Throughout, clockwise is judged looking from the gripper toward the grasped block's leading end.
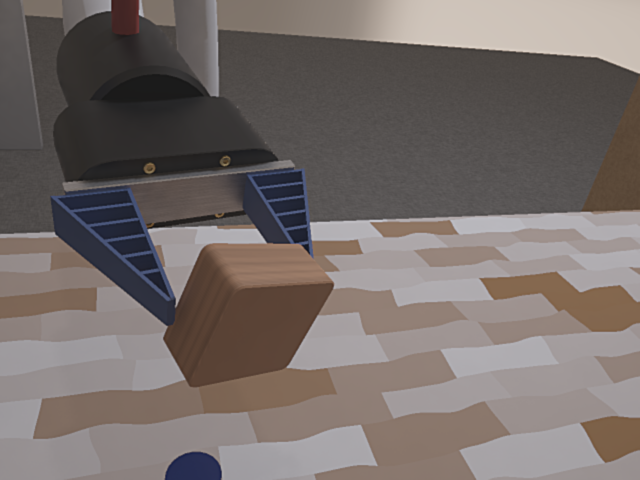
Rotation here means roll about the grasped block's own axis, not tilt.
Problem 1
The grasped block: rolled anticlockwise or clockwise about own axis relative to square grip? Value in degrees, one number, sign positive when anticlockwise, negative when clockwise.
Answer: +18
